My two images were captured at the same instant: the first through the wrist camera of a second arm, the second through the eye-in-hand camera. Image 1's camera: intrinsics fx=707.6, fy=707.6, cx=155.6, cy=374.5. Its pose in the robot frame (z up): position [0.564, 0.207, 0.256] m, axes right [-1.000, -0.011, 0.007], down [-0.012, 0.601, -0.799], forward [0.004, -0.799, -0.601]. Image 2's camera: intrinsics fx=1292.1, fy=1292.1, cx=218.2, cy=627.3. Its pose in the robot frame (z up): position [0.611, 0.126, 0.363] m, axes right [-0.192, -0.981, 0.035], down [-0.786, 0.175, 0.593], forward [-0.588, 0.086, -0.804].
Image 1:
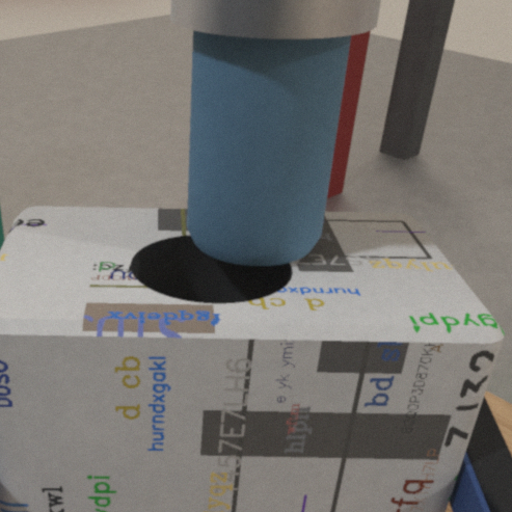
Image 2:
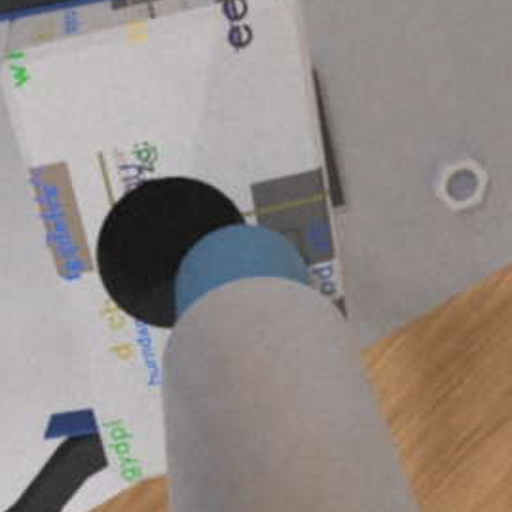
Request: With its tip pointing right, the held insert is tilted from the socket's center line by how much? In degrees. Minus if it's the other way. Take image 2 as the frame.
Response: 2
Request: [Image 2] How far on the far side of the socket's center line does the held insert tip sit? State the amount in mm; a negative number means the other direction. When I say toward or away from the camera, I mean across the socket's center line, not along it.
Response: 5.5
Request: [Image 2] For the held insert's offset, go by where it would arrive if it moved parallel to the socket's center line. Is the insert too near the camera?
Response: No
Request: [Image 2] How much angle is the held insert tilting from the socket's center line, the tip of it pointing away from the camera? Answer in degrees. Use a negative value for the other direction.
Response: 1
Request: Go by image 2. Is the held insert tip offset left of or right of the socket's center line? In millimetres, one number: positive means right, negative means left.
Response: 6.8
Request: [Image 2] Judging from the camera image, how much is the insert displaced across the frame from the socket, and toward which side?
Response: 6.8 mm toward the right
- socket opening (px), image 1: (211, 265)
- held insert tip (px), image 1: (252, 239)
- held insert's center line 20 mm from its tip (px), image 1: (268, 60)
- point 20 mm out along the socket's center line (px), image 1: (223, 75)
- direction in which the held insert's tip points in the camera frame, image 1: [0.00, 0.82, 0.58]
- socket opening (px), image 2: (174, 255)
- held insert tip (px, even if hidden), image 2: (241, 286)
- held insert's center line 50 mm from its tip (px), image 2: (287, 502)
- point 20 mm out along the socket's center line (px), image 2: (187, 324)
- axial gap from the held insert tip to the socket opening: 0.3 mm
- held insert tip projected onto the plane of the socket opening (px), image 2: (241, 285)
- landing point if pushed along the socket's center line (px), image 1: (252, 242)
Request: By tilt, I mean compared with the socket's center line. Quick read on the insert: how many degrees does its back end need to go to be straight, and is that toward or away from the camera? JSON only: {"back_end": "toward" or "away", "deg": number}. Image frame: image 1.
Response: {"back_end": "away", "deg": 2}
